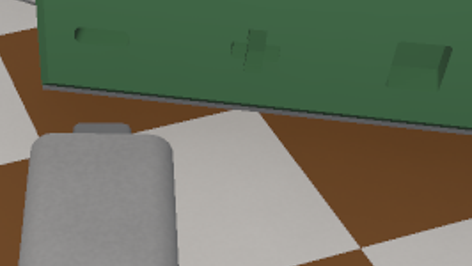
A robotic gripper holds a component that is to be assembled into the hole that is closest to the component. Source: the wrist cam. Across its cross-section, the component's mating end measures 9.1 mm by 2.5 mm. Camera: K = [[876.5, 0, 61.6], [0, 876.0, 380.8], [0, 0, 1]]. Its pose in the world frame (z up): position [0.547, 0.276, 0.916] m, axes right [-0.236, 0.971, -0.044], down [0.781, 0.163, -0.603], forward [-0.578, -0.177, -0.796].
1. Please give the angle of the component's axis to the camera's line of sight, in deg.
36
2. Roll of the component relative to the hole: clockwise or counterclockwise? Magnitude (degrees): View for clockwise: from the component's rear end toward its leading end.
2° clockwise
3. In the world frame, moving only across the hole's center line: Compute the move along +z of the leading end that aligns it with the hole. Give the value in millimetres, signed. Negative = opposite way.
+2.6
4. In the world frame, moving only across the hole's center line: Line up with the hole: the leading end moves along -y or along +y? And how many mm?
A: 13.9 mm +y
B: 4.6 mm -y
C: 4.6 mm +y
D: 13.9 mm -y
B
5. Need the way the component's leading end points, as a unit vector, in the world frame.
[-0.98, -0.19, -0.01]
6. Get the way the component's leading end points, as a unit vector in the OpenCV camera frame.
[0.04, -0.79, 0.61]
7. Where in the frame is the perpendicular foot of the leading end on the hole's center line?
(73, 112)
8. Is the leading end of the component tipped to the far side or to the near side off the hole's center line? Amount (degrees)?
4° to the far side
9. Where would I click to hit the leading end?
(102, 129)
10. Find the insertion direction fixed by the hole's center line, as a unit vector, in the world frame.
[-1.00, 0.00, 0.00]
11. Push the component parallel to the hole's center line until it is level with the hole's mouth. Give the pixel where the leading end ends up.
(128, 53)
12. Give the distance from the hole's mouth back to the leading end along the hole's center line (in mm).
21.5
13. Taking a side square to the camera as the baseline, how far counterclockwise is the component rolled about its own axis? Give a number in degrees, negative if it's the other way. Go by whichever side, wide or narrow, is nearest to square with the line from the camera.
0
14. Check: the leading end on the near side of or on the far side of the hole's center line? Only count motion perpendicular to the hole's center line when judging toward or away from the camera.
Far side
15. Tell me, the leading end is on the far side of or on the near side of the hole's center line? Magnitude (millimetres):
1.1 mm to the far side
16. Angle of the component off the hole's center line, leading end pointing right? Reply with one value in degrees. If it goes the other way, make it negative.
-10
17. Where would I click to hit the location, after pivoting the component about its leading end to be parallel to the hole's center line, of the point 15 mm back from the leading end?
(80, 191)
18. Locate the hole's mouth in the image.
(101, 37)
